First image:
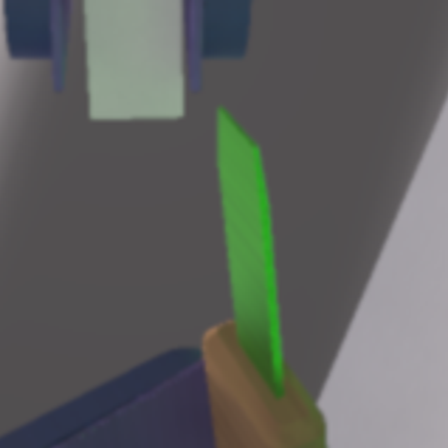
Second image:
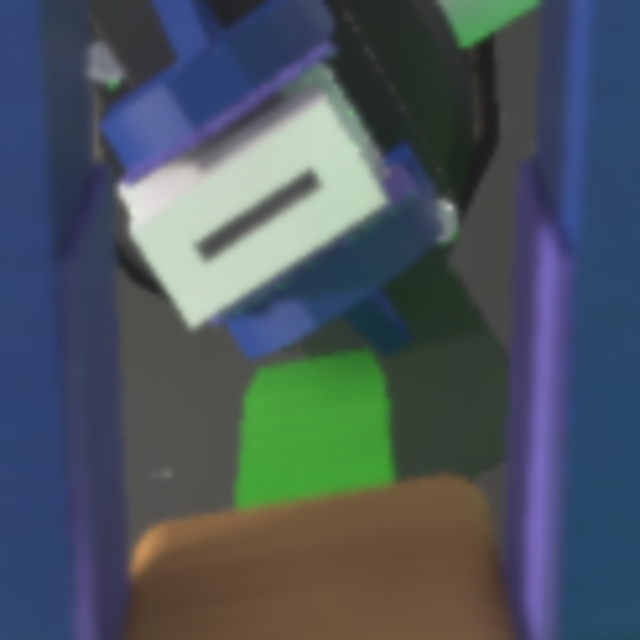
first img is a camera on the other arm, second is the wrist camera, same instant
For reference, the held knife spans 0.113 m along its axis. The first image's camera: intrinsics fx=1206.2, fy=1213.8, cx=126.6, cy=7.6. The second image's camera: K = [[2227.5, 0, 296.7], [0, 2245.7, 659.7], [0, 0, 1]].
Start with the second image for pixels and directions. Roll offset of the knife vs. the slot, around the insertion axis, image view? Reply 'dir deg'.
cw 22

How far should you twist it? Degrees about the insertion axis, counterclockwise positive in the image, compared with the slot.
+22

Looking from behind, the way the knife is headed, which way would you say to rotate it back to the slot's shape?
Counterclockwise.

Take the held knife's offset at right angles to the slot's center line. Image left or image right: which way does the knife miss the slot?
Image right

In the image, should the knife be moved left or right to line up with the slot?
Left

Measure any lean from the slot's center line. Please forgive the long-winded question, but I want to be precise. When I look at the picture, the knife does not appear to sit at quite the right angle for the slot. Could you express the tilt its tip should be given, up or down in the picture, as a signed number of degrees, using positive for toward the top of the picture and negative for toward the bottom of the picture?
-7°

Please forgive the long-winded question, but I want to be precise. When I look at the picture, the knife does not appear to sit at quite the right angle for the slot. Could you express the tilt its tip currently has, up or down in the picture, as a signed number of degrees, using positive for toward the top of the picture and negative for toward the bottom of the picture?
+7°

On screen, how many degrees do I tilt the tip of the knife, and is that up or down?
7°, down

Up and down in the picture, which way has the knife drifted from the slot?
Down

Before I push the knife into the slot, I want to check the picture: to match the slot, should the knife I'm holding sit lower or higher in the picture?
higher

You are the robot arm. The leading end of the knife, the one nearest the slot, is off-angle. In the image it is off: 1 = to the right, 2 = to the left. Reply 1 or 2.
1
